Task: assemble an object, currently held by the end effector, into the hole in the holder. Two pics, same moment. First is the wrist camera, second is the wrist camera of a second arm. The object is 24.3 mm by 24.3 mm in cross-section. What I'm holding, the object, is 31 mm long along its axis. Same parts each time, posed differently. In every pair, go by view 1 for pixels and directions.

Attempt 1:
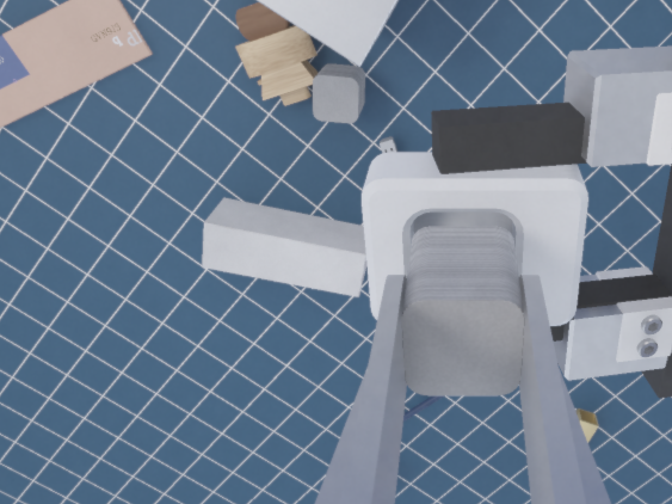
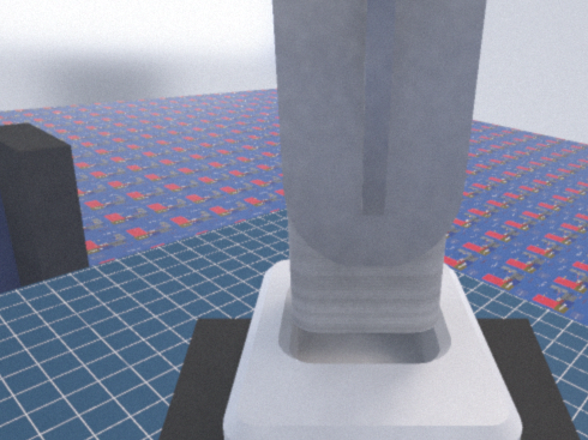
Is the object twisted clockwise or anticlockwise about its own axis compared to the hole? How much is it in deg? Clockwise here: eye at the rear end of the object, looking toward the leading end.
0 deg
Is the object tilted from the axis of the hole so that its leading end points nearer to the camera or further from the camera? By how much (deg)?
0 deg
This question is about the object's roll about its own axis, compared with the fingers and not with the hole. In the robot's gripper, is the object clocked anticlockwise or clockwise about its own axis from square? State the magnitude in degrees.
0 deg
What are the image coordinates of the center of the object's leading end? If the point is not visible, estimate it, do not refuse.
[463, 271]
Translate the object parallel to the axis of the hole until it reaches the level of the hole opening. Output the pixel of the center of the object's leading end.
[463, 262]
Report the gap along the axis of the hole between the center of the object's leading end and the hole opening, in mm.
4.1 mm

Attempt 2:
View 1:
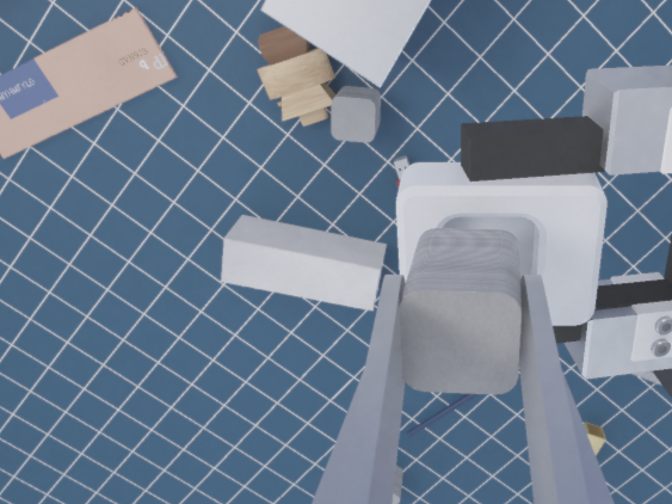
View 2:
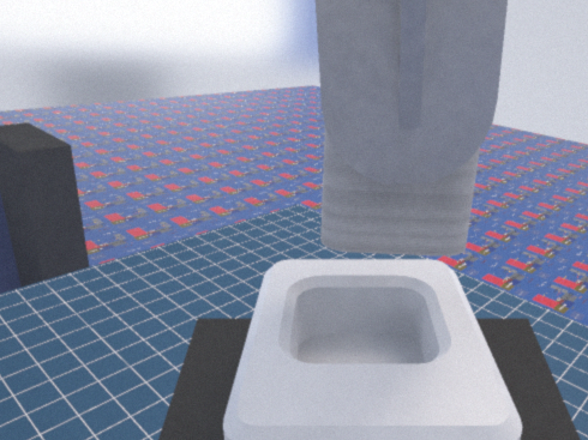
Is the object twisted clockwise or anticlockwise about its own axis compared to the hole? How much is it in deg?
0 deg
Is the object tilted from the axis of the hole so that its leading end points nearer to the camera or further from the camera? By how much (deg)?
Further, 3 deg
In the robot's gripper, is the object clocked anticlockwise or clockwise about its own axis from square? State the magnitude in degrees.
0 deg
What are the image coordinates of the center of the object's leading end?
[468, 275]
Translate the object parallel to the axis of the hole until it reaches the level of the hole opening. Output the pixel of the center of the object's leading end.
[468, 248]
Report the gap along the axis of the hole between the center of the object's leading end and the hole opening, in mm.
14.4 mm
